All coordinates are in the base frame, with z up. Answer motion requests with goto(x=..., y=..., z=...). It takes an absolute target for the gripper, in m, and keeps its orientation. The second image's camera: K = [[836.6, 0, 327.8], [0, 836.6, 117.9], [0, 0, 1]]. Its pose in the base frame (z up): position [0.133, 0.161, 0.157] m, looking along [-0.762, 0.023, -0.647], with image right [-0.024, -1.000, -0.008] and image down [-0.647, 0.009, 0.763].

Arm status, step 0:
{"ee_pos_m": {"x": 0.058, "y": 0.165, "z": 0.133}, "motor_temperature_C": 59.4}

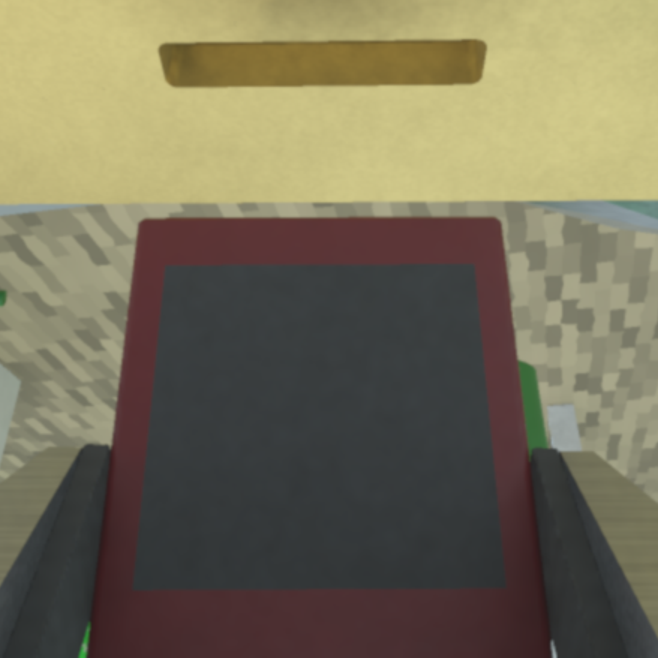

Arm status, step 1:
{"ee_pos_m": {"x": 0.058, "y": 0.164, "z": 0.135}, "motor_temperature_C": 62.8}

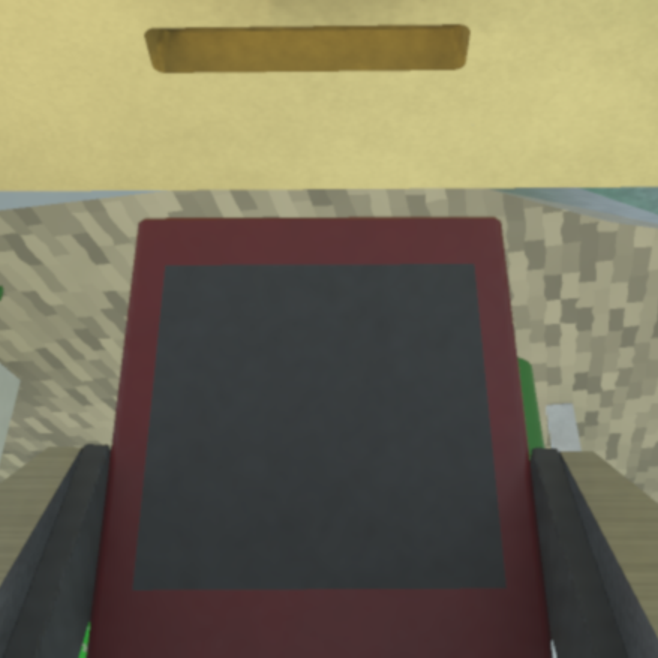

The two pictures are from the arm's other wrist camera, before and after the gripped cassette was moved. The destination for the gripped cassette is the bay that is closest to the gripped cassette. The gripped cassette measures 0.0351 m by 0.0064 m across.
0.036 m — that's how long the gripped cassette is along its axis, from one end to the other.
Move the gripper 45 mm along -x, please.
goto(x=0.013, y=0.164, z=0.135)
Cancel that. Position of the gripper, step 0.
{"x": 0.058, "y": 0.165, "z": 0.133}
